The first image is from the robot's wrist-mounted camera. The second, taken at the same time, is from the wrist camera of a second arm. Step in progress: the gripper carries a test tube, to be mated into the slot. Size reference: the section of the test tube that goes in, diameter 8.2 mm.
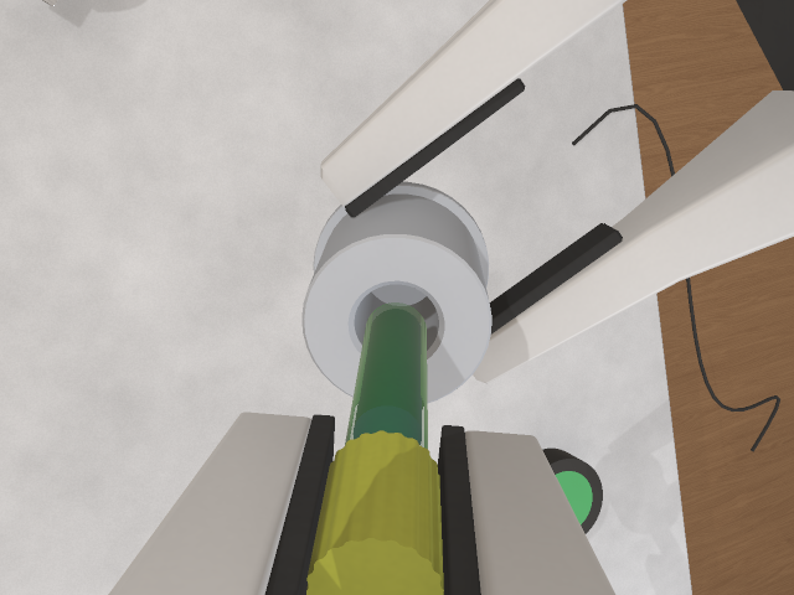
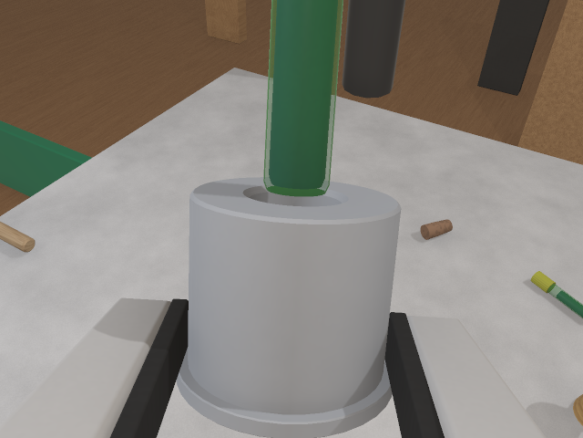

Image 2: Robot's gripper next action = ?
It's lined up and straight, so push it straight in.
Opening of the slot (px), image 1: [396, 326]
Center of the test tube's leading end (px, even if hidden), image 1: [396, 327]
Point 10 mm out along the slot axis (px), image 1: [393, 359]
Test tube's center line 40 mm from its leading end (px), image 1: [380, 520]
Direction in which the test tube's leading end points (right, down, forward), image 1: [0.03, -0.37, 0.93]
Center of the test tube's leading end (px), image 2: [296, 190]
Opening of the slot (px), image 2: [295, 194]
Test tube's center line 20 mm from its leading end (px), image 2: [306, 20]
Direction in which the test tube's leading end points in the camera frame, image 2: [-0.06, 0.97, 0.24]
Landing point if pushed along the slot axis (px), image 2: [295, 194]
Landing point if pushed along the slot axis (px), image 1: [396, 326]
